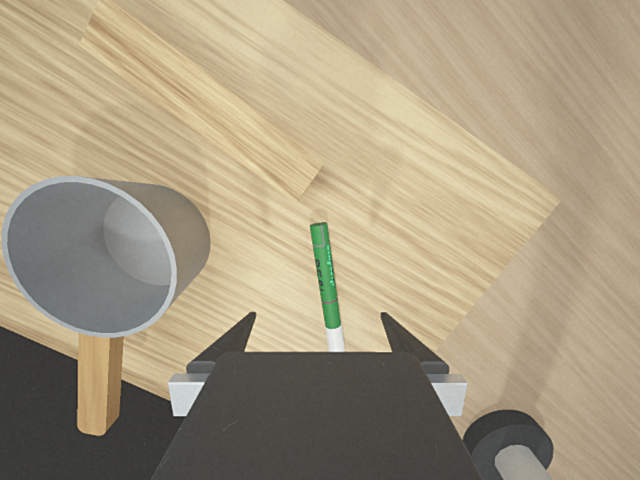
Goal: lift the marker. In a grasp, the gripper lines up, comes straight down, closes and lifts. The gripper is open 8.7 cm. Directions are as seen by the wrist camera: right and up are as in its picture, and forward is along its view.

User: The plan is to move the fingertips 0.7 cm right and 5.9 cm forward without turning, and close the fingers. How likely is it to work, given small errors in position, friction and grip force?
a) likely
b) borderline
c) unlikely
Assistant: b

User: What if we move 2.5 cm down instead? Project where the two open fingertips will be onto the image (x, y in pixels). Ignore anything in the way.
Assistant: [256, 350] and [380, 351]

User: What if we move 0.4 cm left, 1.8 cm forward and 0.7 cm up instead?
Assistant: [257, 298] and [369, 298]

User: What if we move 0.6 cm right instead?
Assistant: [265, 314] and [389, 314]

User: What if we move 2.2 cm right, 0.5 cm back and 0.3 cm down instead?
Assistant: [287, 321] and [414, 321]

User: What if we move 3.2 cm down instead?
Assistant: [256, 360] and [380, 360]

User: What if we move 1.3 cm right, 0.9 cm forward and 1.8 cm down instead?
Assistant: [277, 335] and [395, 335]

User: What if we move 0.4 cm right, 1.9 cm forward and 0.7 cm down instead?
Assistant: [267, 316] and [379, 316]
